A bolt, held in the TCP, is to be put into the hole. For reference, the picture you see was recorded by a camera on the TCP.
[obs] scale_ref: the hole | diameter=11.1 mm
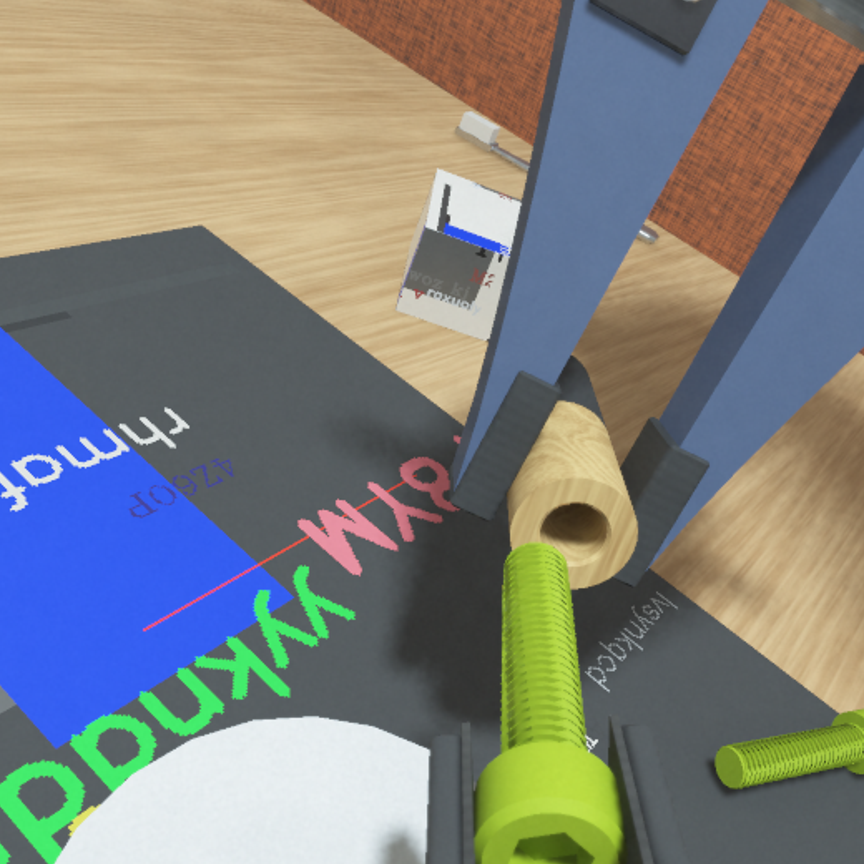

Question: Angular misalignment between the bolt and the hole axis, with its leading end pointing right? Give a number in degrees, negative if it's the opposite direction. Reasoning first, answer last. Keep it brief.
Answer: Leading end at [535, 568]
50 mm back along its center line: [548, 837]
If it were straight, that would be at [565, 837]
The difference has a component of 16.9 px left
At about 9.83 px/mm, that's 16.9 / 9.83 = 1.7 mm
Its tail end leans asin(1.7 / 50) = 2° that way, so its leading end points right
=> 2

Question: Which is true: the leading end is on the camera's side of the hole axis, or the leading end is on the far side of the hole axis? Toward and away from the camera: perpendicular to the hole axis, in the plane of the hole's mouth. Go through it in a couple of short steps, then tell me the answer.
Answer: Leading end at [535, 568], hole at [573, 534]
Gap along the axis ≈ 11.0 mm
Pushed straight in, it lands at [531, 531]
Its miss has a component of 9.4 px towards the camera
Scale that way ≈ 5.29 px/mm
Offset = 9.4 / 5.29 = 1.8 mm
=> Camera's side

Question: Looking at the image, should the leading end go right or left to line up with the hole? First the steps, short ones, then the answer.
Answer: Leading end at [535, 568], hole at [573, 534]
Gap along the axis ≈ 11.0 mm
Pushed straight in, it lands at [531, 531]
Its miss has a component of 41.8 px left
Scale that way ≈ 6.1 px/mm
Offset = 41.8 / 6.1 = 6.9 mm
=> Right

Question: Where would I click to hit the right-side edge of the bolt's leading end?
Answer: [566, 564]

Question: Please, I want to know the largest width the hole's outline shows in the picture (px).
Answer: 67

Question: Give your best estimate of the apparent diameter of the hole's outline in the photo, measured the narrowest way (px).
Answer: 58

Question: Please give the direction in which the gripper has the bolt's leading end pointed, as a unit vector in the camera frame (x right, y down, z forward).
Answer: [0.02, -0.39, 0.92]

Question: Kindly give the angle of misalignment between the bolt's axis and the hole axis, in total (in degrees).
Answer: 2
